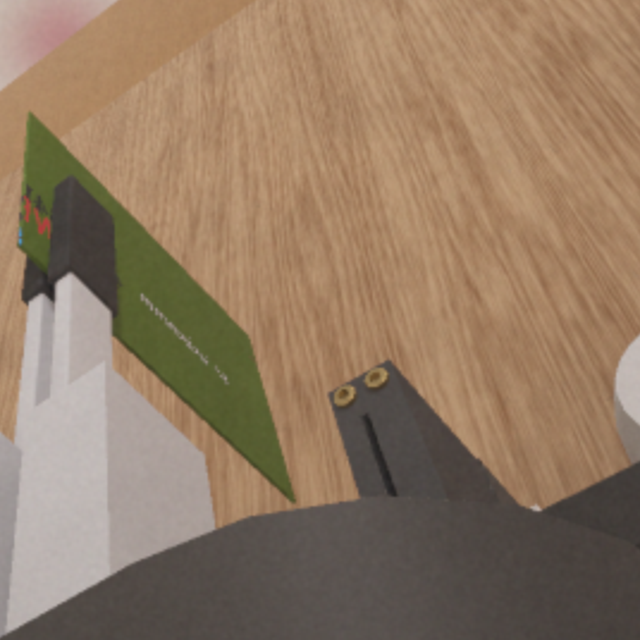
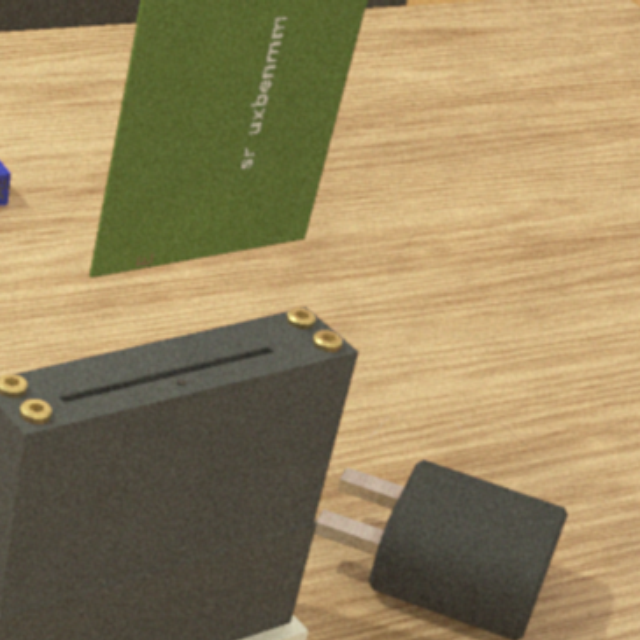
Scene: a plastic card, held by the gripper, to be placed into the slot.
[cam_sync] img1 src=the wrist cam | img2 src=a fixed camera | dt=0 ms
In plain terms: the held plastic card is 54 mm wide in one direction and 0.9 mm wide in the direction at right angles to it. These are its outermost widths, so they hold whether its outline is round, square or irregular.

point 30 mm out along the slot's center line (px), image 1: (323, 423)
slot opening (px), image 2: (170, 373)

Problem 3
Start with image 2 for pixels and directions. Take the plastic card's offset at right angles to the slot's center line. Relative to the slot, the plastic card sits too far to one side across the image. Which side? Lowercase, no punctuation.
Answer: right

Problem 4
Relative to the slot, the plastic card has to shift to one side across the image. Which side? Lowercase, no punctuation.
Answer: left
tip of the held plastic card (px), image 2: (200, 257)
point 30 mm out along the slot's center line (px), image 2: (193, 252)
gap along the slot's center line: 35.4 mm
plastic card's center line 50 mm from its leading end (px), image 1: (137, 280)

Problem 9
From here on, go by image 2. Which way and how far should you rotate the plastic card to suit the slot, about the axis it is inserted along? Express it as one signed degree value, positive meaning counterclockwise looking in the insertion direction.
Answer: -2°

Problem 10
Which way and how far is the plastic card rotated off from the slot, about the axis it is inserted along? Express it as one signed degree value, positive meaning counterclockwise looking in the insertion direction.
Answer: +2°
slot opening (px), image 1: (392, 496)
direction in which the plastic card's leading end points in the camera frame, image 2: [-0.17, 0.80, 0.58]
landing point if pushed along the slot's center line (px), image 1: (350, 494)
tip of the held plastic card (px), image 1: (269, 411)
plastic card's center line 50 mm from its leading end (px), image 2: (254, 19)

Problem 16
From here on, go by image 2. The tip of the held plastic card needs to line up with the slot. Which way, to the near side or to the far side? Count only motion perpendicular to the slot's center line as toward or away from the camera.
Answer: far side

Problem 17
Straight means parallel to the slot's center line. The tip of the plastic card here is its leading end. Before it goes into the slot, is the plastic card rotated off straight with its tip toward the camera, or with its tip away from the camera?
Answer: It's rotated with its tip toward the camera.

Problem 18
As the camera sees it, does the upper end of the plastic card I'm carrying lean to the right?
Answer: Yes
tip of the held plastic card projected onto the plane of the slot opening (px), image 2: (172, 403)
